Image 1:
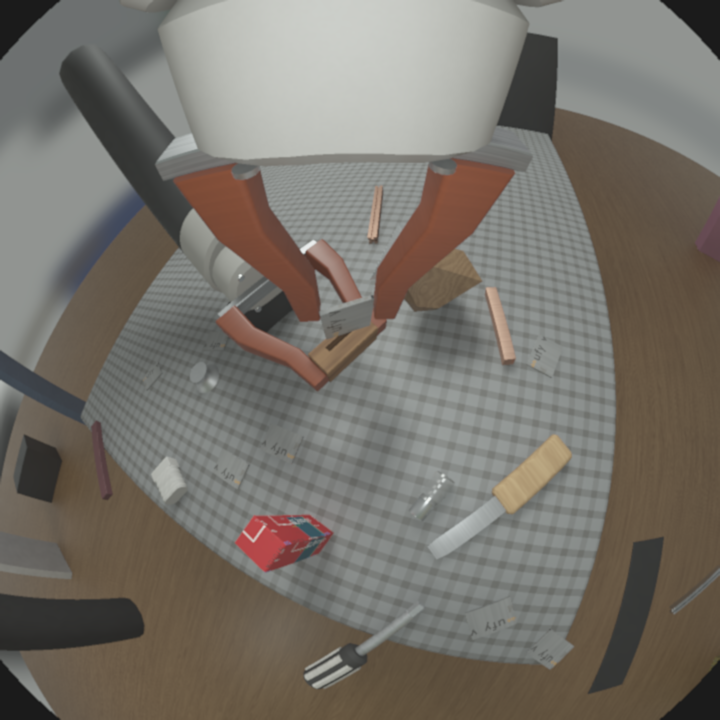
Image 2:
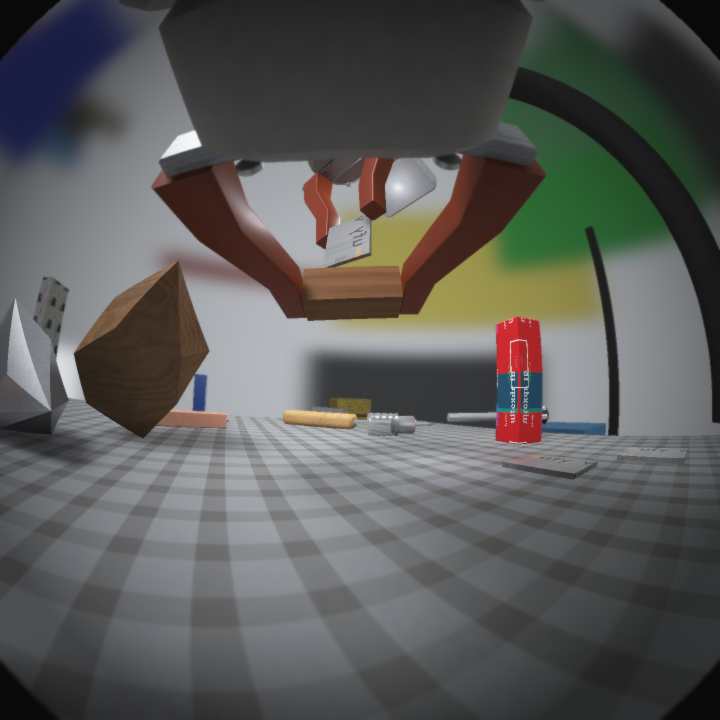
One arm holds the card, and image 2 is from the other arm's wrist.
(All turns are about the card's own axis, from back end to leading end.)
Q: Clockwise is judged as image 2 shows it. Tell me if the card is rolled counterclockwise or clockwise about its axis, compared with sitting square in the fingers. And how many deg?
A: 17° clockwise
